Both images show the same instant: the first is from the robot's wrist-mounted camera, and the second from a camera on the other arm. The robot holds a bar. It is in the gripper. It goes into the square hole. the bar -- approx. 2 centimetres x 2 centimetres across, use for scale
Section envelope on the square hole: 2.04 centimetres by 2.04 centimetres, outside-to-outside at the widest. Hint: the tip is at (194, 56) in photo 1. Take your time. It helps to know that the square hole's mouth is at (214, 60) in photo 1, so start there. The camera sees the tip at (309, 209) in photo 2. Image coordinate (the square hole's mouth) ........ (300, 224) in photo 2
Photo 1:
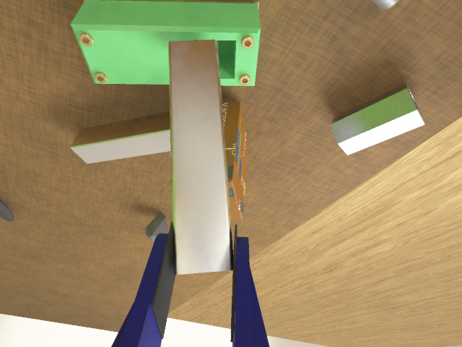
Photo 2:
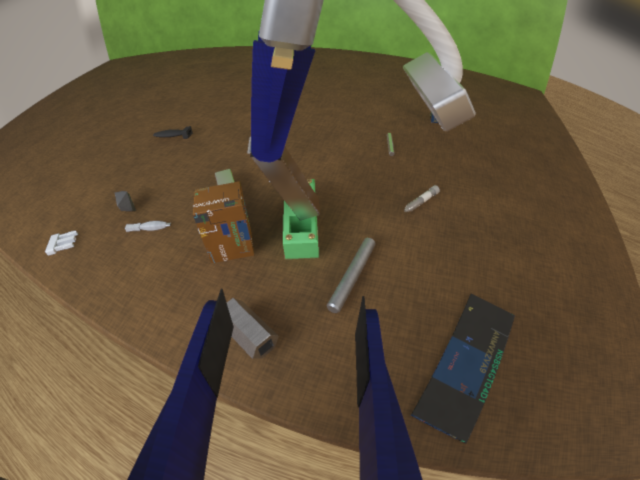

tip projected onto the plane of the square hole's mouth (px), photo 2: (309, 216)
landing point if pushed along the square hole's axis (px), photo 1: (196, 42)
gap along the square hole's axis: 0.011 m
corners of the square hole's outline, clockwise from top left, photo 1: (191, 39), (236, 40), (234, 78), (194, 78)
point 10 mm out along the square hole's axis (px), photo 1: (213, 73)
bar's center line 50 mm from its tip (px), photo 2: (284, 174)
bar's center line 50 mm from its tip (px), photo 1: (200, 166)

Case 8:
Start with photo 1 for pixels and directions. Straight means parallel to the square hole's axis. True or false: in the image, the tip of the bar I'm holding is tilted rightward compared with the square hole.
False

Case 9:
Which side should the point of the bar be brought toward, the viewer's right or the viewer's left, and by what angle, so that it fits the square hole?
The viewer's right, 7°

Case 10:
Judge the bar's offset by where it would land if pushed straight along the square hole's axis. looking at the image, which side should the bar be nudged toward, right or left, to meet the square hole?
right

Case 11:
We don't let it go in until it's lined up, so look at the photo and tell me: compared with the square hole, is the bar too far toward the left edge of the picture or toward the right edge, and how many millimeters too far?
Toward the left edge, 9 mm

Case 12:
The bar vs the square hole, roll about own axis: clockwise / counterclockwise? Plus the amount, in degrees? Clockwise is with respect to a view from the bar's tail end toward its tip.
0°
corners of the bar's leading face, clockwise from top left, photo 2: (298, 203), (318, 197), (320, 214), (299, 221)
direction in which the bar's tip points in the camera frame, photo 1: [-0.08, -0.96, 0.26]

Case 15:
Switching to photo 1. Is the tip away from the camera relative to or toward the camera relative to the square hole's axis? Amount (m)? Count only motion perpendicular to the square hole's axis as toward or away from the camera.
toward, 0.008 m

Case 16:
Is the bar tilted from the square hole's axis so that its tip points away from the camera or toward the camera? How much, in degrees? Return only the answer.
toward, 21°
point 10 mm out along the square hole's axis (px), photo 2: (299, 216)

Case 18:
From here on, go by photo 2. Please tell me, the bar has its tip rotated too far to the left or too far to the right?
Too far to the right.

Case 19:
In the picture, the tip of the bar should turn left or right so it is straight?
left
